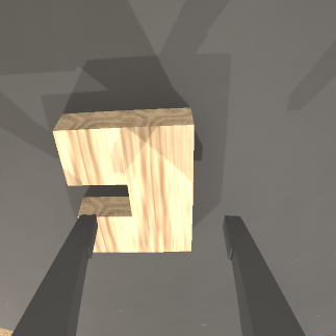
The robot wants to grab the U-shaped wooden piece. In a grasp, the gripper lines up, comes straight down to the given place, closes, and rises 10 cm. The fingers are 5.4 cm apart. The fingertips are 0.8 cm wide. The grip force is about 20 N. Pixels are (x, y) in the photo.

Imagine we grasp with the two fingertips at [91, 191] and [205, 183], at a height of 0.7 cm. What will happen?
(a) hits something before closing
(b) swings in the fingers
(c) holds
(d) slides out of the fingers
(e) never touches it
c
